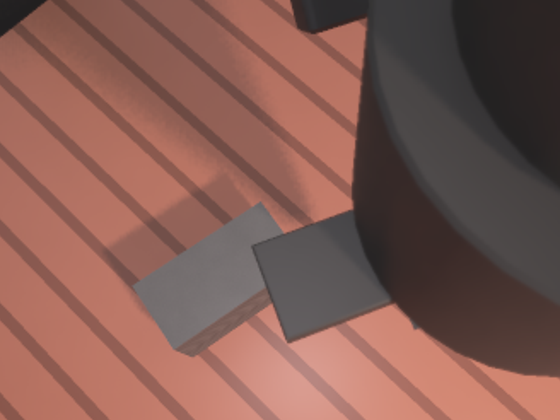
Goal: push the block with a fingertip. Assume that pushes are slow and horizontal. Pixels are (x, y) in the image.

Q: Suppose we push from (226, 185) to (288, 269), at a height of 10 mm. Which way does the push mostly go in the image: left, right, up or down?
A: down

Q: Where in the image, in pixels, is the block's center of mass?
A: (225, 282)

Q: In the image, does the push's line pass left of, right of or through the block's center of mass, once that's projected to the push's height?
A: Right of it

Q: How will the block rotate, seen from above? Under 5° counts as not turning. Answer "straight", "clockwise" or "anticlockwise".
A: clockwise
